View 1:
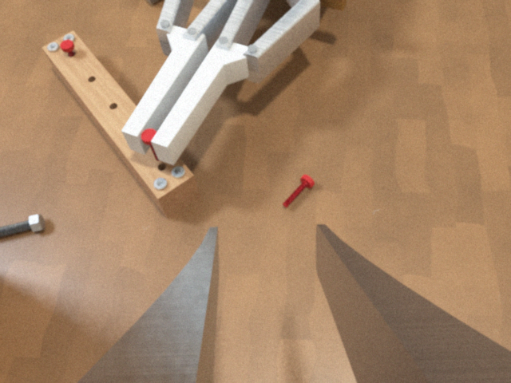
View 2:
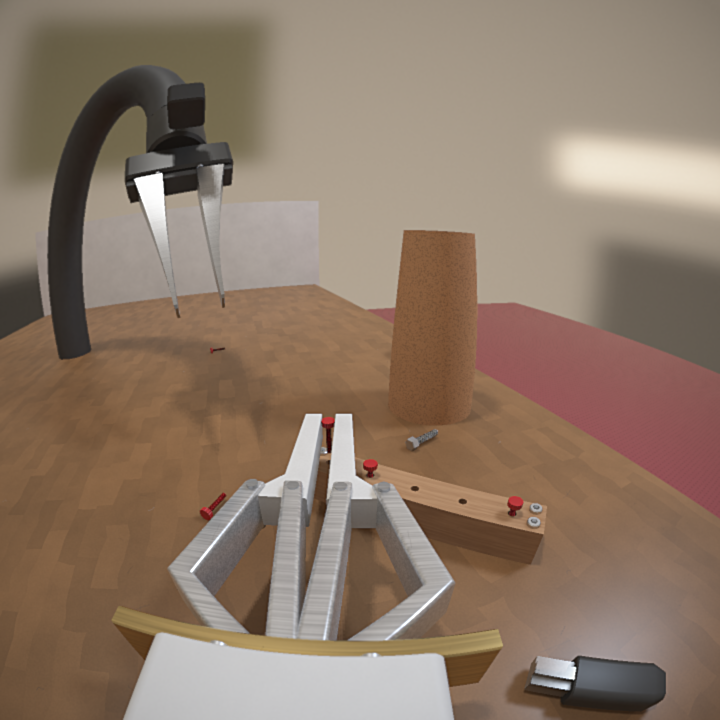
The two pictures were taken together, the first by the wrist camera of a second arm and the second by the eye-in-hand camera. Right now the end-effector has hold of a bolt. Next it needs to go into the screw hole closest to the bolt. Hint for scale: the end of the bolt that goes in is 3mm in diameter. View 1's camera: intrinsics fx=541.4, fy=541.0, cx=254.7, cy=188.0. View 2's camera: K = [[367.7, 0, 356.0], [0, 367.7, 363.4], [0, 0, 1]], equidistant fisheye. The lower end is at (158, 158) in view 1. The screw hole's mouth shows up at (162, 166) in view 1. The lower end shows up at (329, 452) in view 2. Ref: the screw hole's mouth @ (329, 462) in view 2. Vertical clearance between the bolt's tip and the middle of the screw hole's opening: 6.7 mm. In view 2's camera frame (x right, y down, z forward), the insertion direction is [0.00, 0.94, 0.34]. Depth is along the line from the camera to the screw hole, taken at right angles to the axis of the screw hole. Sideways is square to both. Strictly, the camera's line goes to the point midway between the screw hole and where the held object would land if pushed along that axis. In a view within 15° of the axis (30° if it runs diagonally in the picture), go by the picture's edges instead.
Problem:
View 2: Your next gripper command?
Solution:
It's lined up and straight, so push it straight in.
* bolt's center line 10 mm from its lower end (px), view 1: (153, 146)
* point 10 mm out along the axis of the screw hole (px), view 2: (328, 446)
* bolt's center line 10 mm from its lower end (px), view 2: (328, 435)
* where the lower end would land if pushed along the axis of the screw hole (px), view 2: (329, 462)
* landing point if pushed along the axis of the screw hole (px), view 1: (162, 166)
